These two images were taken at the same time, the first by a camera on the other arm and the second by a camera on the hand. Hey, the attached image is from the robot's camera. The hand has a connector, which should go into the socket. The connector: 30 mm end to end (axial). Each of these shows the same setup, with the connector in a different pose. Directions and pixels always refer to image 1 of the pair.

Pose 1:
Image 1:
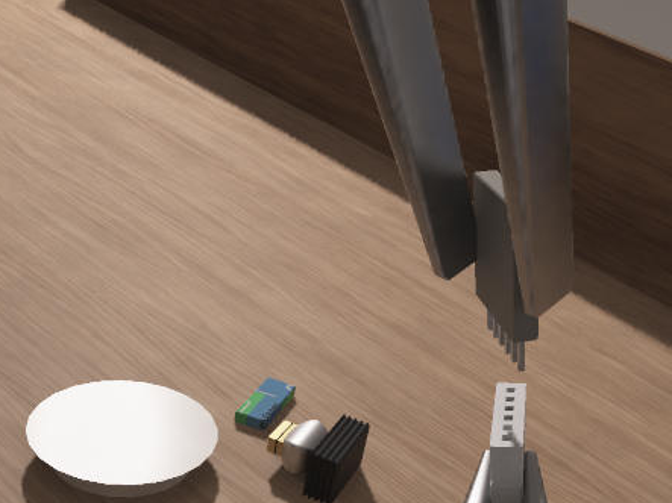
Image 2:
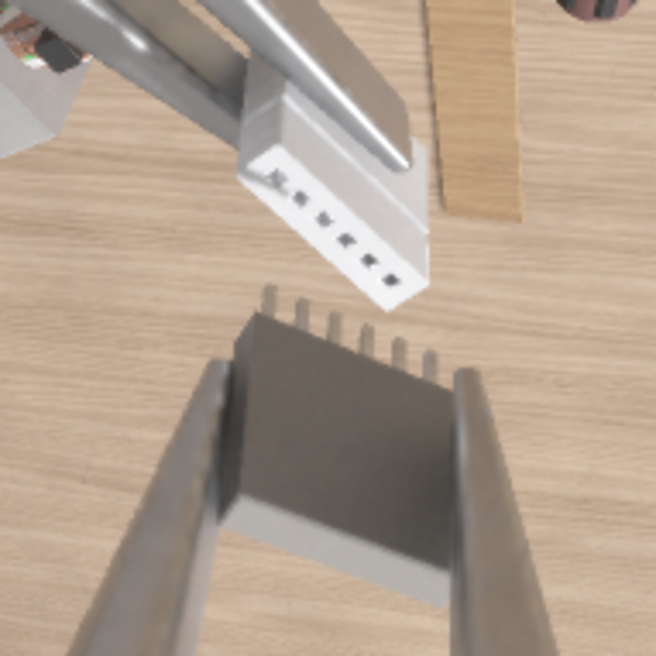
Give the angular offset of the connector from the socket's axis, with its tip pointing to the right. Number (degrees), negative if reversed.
0
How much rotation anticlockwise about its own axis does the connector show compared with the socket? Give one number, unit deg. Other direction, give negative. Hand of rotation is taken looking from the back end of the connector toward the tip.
+21
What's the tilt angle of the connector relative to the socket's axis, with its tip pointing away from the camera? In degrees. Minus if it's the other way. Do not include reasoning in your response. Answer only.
0
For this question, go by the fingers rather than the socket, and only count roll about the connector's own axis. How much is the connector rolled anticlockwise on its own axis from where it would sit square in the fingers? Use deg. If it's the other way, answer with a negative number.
-27
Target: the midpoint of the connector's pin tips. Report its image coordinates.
[505, 348]
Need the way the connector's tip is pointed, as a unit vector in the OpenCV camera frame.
[0.00, 0.86, 0.51]

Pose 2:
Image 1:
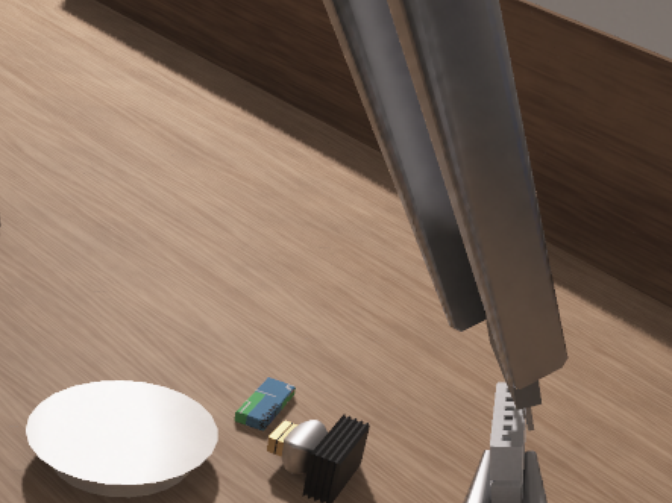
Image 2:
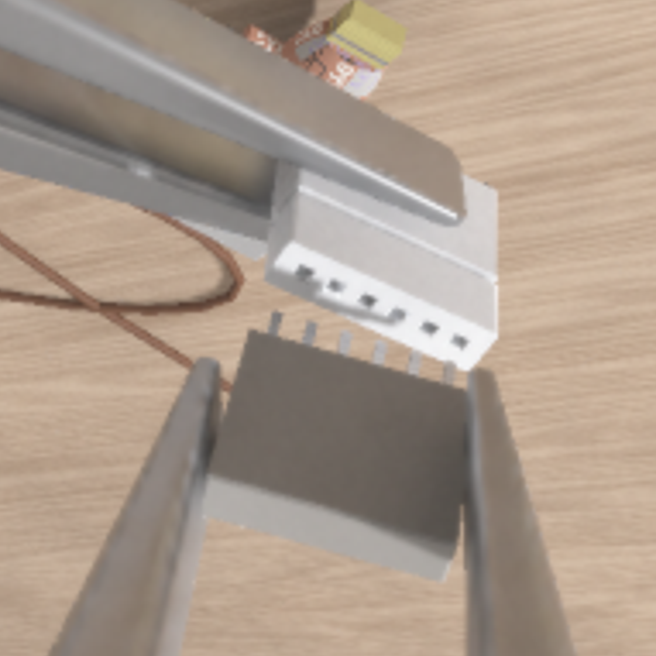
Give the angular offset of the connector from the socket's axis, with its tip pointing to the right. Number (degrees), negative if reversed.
+8
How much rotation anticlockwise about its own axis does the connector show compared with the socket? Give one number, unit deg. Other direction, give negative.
+15
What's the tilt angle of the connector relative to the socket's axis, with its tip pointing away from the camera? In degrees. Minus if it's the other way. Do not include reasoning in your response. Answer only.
+8
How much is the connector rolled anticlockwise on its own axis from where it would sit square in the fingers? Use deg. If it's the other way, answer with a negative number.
-14
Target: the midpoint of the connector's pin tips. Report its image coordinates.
[519, 400]
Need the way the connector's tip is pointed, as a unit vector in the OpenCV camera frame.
[0.13, 0.77, 0.63]

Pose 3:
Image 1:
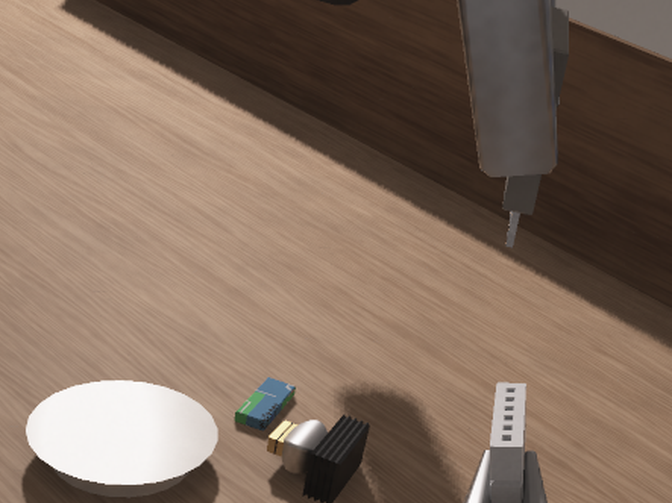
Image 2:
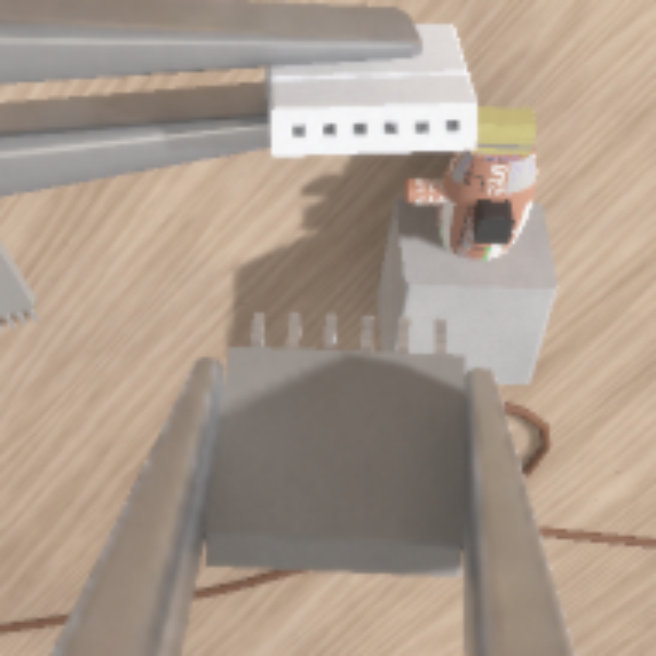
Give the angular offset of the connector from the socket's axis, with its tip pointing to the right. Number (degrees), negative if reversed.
-11
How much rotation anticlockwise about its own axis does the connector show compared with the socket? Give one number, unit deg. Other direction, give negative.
0
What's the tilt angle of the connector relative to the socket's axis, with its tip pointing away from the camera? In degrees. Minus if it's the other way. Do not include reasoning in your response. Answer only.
+7
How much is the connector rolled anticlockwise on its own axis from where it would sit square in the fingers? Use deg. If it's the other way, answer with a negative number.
0
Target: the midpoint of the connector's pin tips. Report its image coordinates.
[512, 220]
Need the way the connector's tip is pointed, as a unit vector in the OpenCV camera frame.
[-0.19, 0.77, 0.61]

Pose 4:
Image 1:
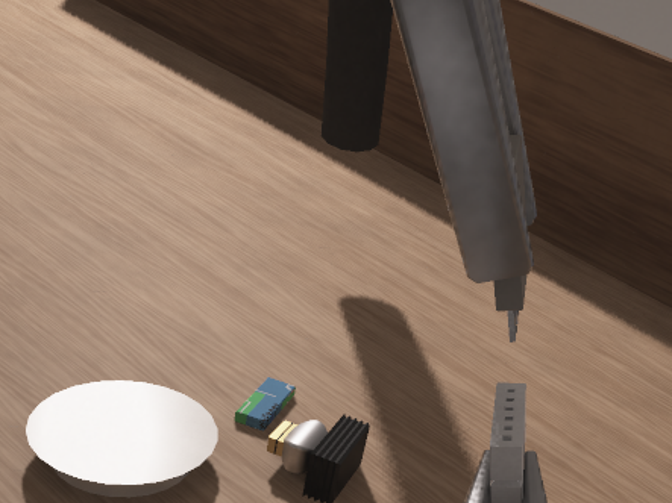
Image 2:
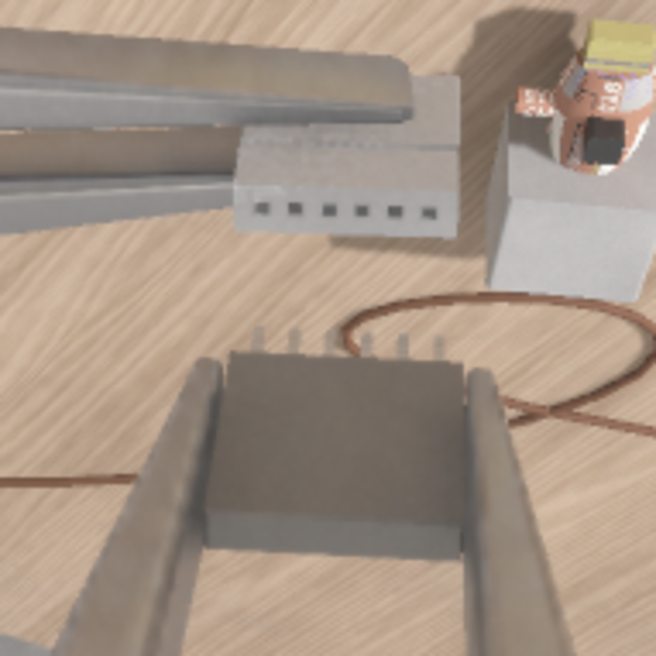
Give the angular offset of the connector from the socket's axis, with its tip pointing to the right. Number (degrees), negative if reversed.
+4
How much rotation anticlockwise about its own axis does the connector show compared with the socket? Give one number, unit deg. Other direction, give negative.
-1
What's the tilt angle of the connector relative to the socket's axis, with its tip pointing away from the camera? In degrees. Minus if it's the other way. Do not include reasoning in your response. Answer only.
0
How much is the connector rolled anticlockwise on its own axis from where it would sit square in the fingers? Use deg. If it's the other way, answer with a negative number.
-1
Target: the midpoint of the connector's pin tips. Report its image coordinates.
[515, 319]
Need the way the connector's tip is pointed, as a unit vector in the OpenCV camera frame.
[0.07, 0.86, 0.51]
